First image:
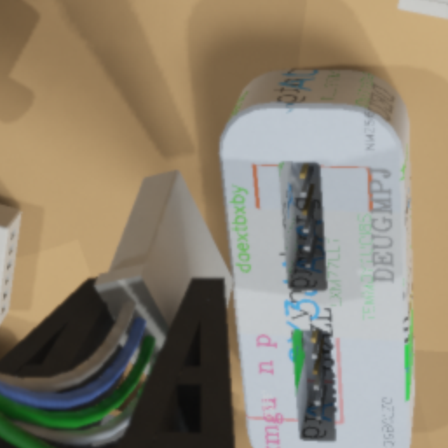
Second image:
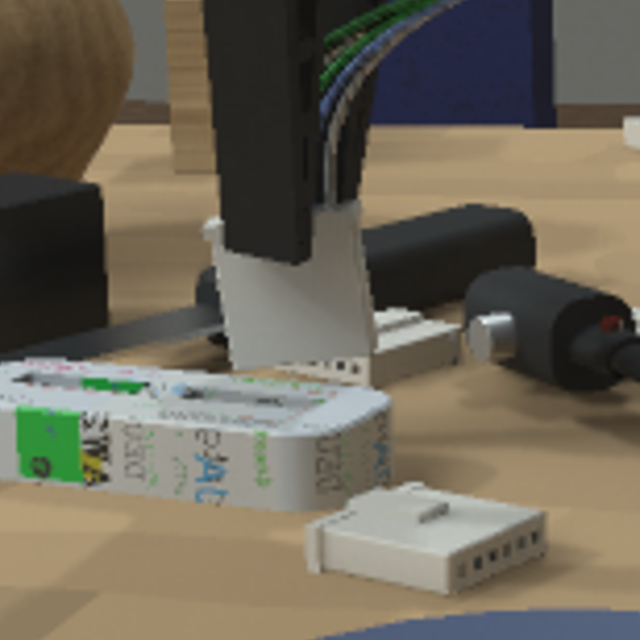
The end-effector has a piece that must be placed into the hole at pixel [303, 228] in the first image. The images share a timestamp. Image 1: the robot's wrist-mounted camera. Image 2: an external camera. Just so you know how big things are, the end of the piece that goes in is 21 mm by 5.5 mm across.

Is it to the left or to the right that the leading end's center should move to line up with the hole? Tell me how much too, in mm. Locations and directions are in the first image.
right, 14.9 mm
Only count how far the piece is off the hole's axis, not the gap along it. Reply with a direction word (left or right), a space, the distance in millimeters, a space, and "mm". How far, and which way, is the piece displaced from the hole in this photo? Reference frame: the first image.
left 14.9 mm
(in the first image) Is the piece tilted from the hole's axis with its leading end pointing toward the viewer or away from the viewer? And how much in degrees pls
toward, 5 degrees
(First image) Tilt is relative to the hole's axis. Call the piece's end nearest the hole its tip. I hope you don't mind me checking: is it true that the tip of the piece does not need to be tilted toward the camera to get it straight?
Yes
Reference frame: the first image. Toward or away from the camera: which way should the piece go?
Toward the camera
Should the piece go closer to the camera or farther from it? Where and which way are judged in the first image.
Closer
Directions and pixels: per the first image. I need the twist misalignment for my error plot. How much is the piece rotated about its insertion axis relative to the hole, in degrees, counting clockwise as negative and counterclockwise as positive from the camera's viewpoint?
15°
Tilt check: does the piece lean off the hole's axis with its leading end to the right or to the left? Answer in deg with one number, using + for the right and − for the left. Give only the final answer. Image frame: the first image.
-5
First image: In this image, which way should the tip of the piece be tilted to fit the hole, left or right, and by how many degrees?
Right, 5 degrees
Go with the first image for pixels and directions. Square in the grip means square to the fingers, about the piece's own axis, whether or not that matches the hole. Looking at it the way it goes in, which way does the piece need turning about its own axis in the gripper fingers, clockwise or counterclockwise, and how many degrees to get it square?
16° clockwise
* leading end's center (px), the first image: (189, 230)
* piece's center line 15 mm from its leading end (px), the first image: (166, 307)
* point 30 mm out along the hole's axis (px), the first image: (261, 377)
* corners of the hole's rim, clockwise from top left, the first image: (277, 161), (320, 162), (327, 291), (287, 289)
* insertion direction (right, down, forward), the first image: [0.11, -0.39, 0.92]
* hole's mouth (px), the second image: (252, 398)
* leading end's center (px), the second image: (306, 359)
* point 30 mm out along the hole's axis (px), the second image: (242, 188)
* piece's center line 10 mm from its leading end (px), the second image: (294, 292)
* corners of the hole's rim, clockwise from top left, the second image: (176, 397), (196, 387), (330, 399), (310, 410)
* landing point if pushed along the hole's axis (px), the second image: (306, 372)
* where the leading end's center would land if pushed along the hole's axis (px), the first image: (193, 222)
